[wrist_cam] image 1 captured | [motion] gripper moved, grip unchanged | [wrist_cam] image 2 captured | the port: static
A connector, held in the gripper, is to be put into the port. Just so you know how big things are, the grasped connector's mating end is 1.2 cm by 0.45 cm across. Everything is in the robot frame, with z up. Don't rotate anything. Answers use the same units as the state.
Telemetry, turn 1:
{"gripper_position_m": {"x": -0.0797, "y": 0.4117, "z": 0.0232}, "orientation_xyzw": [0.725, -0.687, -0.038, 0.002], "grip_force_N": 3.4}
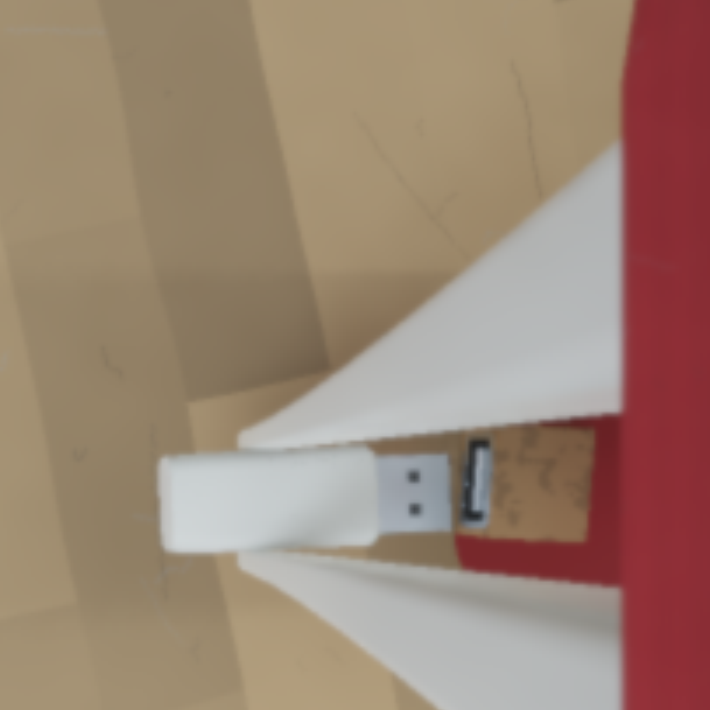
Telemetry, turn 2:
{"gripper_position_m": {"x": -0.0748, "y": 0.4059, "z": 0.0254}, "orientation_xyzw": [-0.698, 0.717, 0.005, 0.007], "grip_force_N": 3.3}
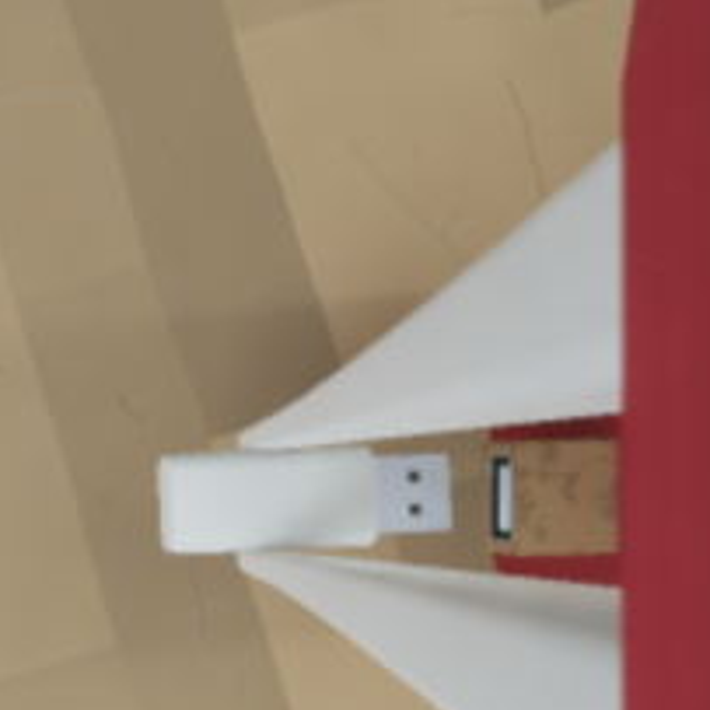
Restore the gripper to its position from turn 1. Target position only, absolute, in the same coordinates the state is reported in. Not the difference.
{"x": -0.0797, "y": 0.4117, "z": 0.0232}

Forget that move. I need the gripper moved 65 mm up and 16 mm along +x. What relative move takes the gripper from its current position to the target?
{"x": 0.0160, "y": 0.0000, "z": 0.0650}
